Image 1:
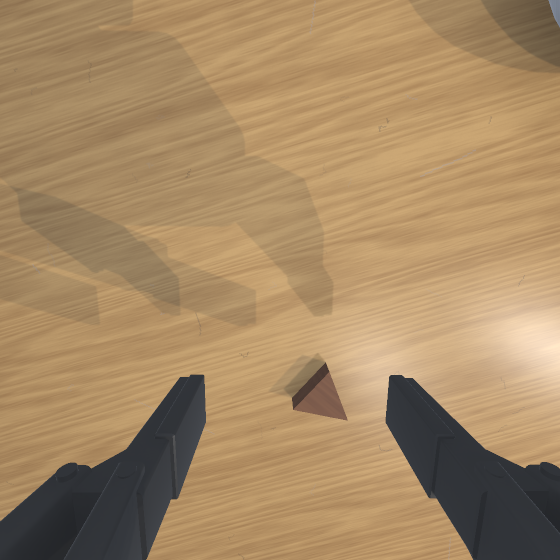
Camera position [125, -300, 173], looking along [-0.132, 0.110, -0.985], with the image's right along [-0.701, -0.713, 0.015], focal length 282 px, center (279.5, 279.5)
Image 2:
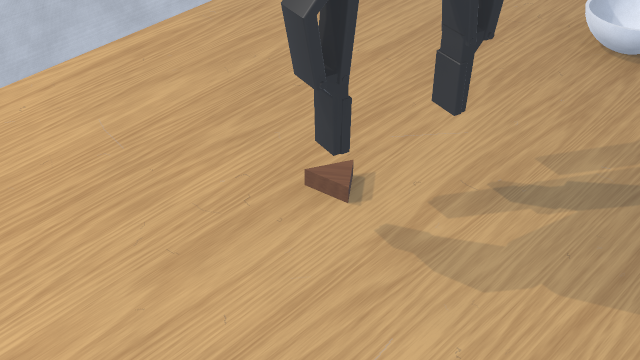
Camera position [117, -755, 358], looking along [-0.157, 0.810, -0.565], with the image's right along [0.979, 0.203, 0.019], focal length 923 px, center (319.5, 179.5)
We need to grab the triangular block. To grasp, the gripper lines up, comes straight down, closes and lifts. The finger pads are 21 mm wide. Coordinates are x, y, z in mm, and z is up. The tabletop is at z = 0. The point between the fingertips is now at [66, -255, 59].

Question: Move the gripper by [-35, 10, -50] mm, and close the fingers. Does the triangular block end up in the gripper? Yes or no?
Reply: Yes

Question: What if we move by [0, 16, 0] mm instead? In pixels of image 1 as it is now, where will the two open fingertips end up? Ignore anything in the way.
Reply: [181, 421] and [360, 421]

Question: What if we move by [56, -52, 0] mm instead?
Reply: [190, 223] and [392, 226]

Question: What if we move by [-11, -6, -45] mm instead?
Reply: [243, 360] and [377, 361]

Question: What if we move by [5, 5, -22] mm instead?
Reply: [203, 374] and [358, 374]

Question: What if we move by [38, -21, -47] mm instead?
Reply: [201, 286] and [340, 288]

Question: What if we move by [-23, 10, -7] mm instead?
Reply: [230, 434] and [397, 434]

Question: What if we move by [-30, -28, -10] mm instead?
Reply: [296, 389] and [462, 389]
